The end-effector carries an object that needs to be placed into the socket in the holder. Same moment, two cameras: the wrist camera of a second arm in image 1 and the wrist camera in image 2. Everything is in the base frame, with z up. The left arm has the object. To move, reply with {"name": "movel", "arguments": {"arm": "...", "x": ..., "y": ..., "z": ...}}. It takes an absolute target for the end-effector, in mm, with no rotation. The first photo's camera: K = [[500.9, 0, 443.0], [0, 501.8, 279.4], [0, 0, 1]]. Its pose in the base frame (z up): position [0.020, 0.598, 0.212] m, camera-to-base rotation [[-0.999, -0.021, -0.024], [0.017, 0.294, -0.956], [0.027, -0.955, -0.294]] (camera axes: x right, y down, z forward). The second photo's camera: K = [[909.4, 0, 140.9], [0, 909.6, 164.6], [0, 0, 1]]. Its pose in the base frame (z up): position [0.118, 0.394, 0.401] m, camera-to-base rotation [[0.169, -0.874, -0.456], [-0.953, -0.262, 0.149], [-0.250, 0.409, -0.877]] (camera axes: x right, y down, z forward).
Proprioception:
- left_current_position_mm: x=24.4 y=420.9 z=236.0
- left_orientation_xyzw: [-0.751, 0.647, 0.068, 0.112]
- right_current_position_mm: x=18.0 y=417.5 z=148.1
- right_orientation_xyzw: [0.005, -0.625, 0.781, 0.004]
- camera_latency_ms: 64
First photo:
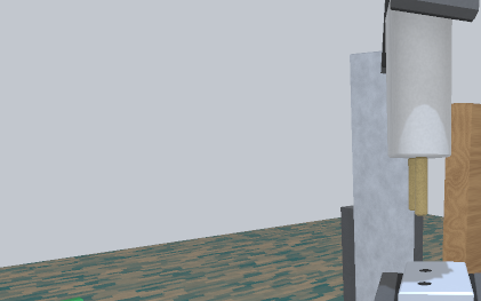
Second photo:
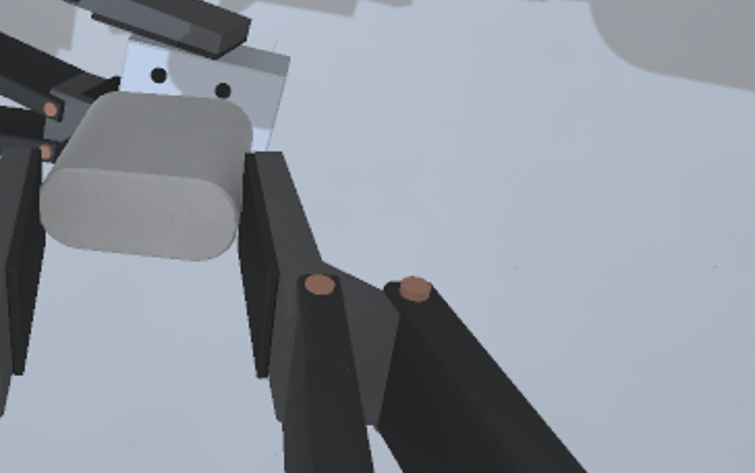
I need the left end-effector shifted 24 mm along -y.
{"name": "movel", "arguments": {"arm": "left", "x": 24.4, "y": 396.9, "z": 236.0}}
